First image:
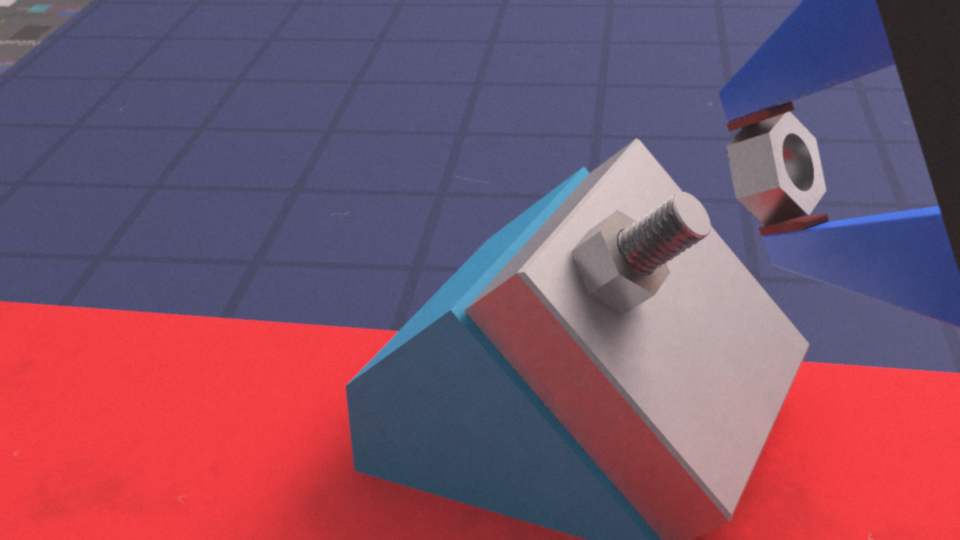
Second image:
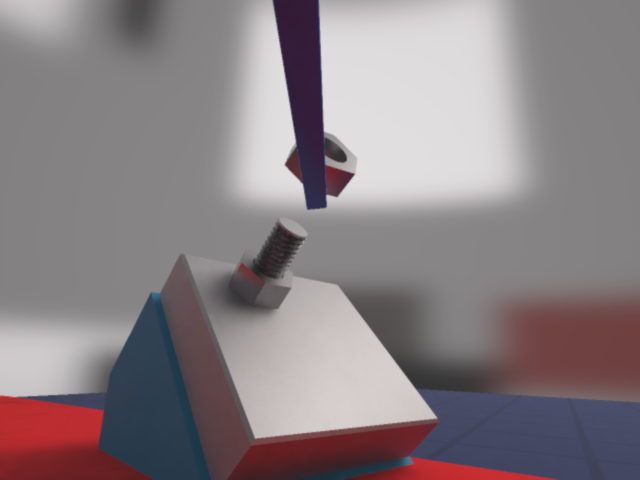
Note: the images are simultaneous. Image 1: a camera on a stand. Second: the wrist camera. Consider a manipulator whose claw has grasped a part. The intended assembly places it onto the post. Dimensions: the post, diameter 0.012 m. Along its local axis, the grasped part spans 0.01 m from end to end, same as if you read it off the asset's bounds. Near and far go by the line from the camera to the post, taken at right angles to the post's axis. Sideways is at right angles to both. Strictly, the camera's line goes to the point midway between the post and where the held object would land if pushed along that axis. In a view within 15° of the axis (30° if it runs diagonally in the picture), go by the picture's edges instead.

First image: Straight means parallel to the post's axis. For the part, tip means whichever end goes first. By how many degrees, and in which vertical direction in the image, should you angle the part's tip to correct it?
15.6° down
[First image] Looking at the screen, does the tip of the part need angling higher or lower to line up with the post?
Lower
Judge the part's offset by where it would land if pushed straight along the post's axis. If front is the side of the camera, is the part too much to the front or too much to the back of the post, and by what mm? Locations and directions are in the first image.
Too much to the front, 4.1 mm.
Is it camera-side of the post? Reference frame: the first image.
Yes.
